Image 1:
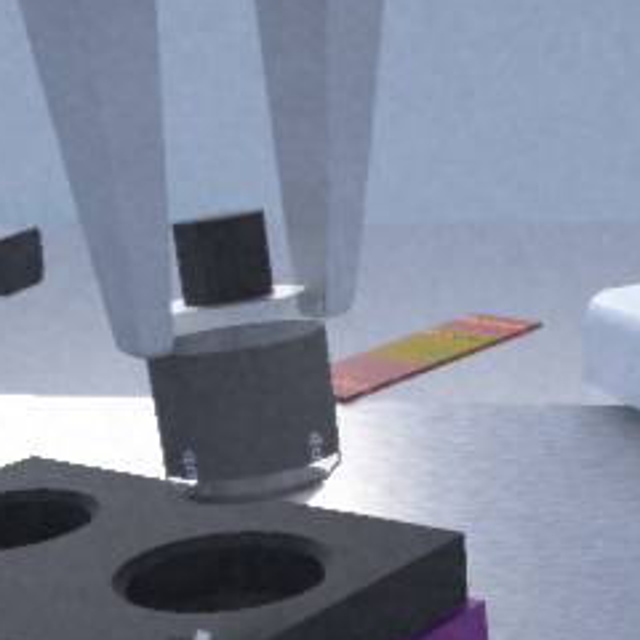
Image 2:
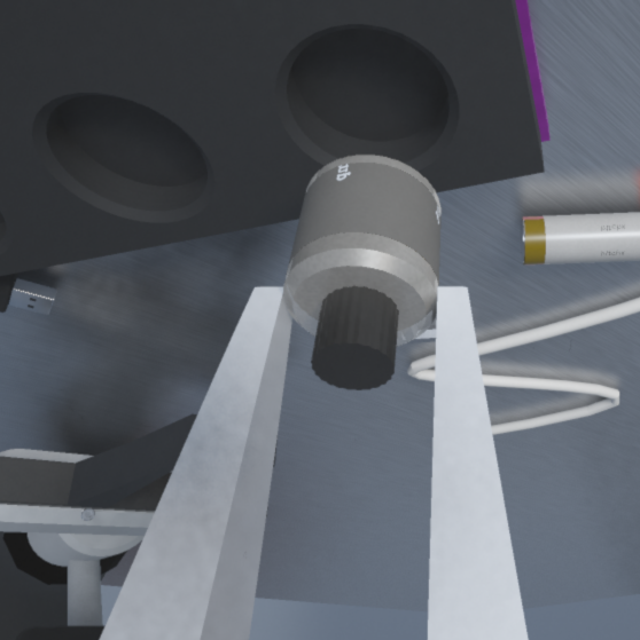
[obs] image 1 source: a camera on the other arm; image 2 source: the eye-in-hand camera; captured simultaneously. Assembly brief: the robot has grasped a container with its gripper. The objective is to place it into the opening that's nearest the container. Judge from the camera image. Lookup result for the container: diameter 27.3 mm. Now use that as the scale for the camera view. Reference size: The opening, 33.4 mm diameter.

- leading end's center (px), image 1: [255, 483]
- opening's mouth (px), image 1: [223, 569]
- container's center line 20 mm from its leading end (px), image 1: [237, 356]
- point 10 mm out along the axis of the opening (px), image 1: [217, 511]
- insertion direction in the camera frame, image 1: [0.10, 0.93, 0.36]
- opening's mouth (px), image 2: [368, 110]
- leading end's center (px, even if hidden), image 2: [374, 204]
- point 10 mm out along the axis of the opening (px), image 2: [364, 143]
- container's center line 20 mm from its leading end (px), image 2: [364, 276]
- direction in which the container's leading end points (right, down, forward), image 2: [0.00, -0.78, 0.62]
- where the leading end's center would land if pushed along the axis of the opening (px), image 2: [379, 150]
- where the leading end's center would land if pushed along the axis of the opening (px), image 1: [265, 582]

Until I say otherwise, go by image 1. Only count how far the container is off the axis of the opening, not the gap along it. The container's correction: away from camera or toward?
Away from the camera.

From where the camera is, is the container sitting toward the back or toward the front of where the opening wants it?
front

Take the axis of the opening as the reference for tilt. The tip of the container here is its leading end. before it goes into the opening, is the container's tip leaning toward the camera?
yes

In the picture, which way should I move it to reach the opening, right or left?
left

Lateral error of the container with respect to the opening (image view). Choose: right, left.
Right

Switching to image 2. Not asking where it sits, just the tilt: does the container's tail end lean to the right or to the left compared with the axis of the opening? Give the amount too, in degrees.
1° left
